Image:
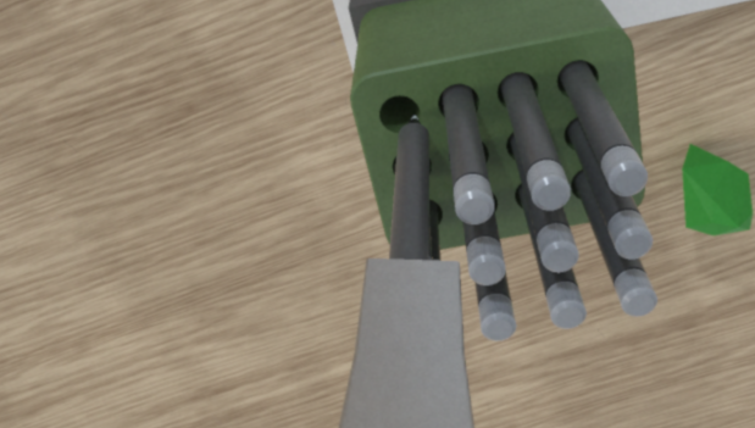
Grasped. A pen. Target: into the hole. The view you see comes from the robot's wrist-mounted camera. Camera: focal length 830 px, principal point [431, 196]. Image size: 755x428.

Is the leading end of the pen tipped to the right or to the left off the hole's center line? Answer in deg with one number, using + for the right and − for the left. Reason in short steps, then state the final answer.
Leading end at [414, 117]
50 mm back along its center line: [409, 235]
If it were straight, that would be at [418, 221]
The difference has a component of 9.0 px to the left
At about 5.14 px/mm, that's 9.0 / 5.14 = 1.8 mm
Its back end leans asin(1.8 / 50) = 2° that way, so its leading end points to the right
Answer: 2

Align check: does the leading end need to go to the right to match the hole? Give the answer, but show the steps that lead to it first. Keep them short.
Leading end at [414, 117], hole at [399, 114]
Gap along the axis ≈ 1.2 mm
Pushed straight in, it lands at [414, 115]
Its miss has a component of 14.9 px to the right
Scale that way ≈ 4.04 px/mm
Offset = 14.9 / 4.04 = 3.7 mm
Answer: no

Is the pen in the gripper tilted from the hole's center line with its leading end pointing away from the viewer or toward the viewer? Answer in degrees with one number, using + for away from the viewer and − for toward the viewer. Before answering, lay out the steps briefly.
Leading end at [414, 117]
50 mm back along its center line: [409, 235]
If it were straight, that would be at [418, 221]
The difference has a component of 13.3 px away from the viewer
At about 4.38 px/mm, that's 13.3 / 4.38 = 3.0 mm
Its back end leans asin(3.0 / 50) = 3° that way, so its leading end points toward the viewer
Answer: -3

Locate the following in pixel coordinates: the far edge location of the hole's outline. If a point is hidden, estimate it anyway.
[400, 133]

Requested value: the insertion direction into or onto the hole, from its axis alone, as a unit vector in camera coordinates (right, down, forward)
[-0.03, -0.49, 0.87]

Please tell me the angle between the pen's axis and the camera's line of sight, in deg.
27

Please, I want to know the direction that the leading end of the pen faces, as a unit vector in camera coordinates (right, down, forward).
[0.00, -0.54, 0.84]
